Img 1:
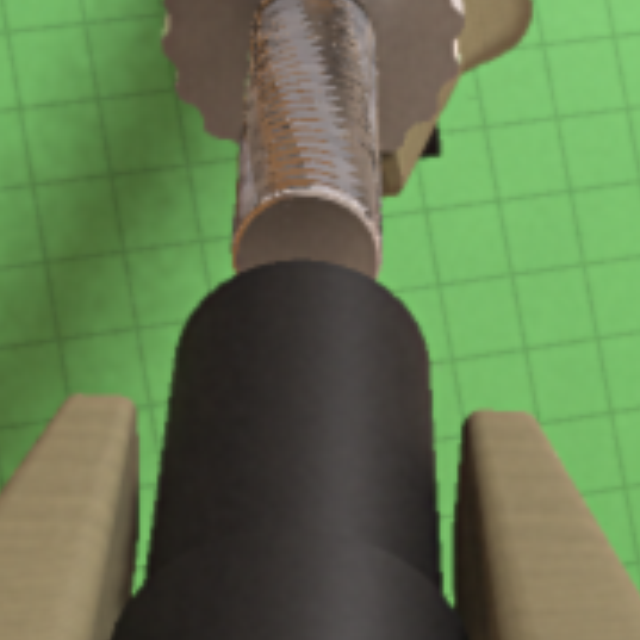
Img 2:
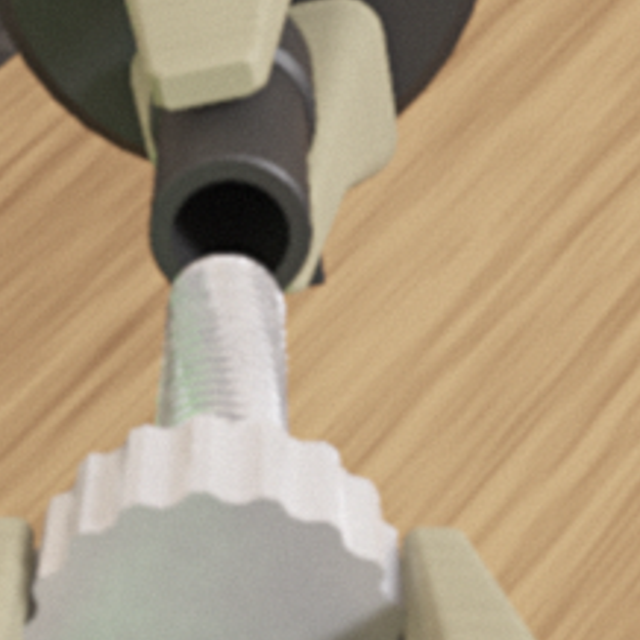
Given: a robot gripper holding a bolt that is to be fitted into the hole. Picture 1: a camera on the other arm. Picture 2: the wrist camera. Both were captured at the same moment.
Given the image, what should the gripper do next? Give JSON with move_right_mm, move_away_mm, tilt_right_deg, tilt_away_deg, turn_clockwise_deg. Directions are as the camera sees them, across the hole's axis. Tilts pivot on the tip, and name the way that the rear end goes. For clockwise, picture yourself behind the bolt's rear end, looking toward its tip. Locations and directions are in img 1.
{"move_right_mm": 0.0, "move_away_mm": -0.4, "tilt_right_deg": 0, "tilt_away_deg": 0, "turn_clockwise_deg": 0}
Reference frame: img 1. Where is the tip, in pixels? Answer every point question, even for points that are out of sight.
(306, 260)
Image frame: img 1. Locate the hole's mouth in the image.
(302, 370)
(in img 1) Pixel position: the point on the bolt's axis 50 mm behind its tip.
(313, 15)
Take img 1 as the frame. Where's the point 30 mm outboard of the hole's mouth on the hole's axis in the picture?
(309, 179)
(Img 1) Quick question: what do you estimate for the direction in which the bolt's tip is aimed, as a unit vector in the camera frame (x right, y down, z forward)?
[-0.01, 0.57, -0.82]
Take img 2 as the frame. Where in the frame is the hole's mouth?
(230, 236)
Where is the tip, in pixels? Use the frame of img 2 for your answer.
(224, 308)
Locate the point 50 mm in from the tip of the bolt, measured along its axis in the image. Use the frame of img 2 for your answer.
(216, 608)
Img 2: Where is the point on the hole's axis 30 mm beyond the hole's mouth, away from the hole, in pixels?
(227, 371)
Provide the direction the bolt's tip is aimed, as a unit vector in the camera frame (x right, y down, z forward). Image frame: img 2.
[0.02, -0.62, 0.78]
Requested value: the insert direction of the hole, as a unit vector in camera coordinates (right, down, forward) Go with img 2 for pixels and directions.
[0.01, -0.62, 0.79]
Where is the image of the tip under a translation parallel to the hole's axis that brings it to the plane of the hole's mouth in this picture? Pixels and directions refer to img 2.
(226, 236)
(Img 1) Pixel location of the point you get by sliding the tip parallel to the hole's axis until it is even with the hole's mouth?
(302, 375)
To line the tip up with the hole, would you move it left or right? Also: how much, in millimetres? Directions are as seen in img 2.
Right, 0.4 mm
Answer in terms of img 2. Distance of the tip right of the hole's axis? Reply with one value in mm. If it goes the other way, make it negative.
-0.4
